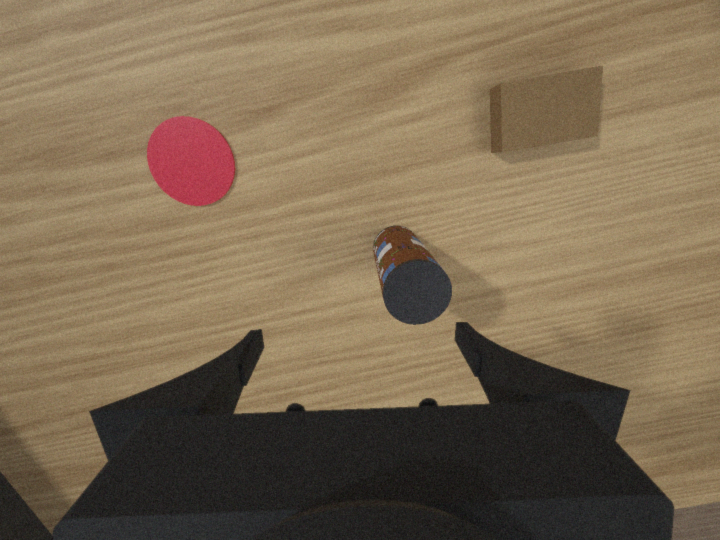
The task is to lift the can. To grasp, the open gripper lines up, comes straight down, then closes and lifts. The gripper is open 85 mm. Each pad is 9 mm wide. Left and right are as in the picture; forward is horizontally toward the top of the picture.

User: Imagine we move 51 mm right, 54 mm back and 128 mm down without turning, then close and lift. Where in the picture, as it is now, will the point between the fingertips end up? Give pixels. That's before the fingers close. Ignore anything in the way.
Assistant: (414, 313)

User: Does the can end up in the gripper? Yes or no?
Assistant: No
